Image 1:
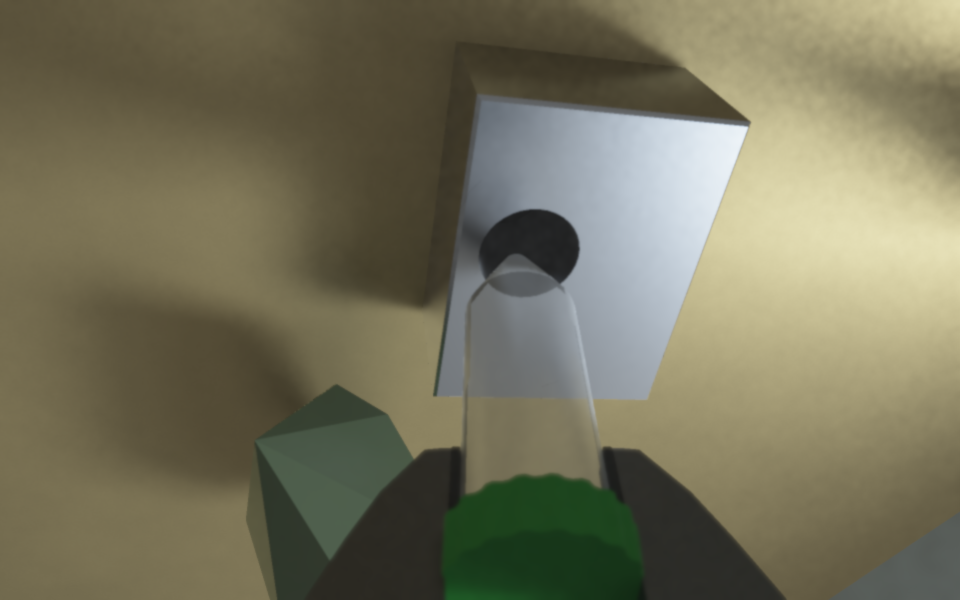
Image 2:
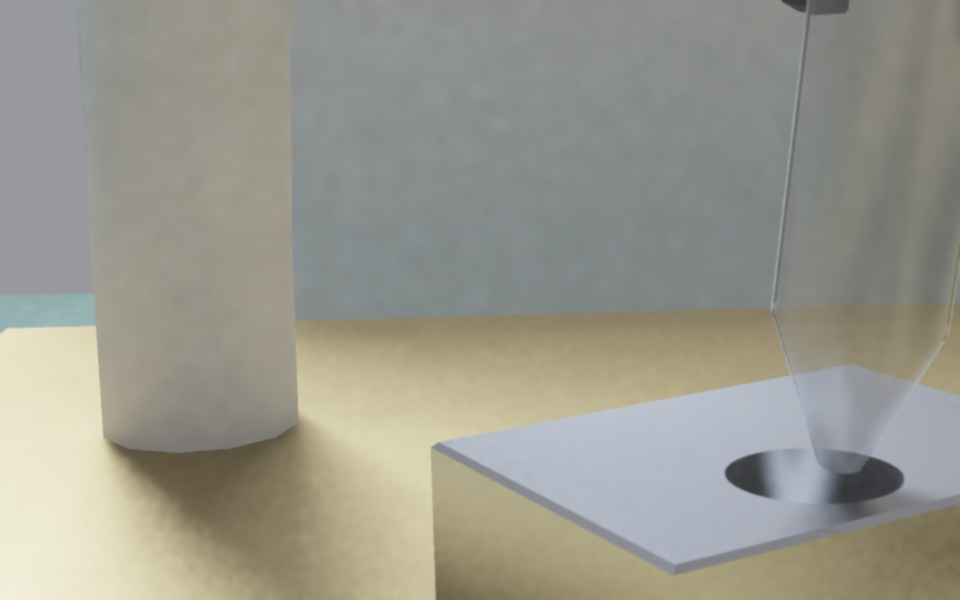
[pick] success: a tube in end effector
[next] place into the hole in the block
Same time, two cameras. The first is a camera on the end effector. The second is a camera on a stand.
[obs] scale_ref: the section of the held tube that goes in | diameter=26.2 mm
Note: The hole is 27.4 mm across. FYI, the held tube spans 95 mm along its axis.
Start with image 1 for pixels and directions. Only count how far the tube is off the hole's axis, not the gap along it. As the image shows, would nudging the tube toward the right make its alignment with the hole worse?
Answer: No

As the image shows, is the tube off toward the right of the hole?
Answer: No

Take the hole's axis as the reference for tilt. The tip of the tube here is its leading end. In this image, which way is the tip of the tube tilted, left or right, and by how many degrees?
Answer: Right, 7 degrees

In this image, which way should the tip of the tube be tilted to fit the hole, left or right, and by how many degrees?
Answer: Left, 7 degrees

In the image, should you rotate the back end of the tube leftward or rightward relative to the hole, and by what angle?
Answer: Rightward, 7°

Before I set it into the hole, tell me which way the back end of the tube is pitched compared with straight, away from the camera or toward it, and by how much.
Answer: Toward the camera by 3°

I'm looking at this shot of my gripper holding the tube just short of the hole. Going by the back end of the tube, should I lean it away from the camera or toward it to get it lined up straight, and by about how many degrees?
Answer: Away from the camera, 3°

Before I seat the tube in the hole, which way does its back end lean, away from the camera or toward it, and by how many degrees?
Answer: Toward the camera, by 3 degrees.
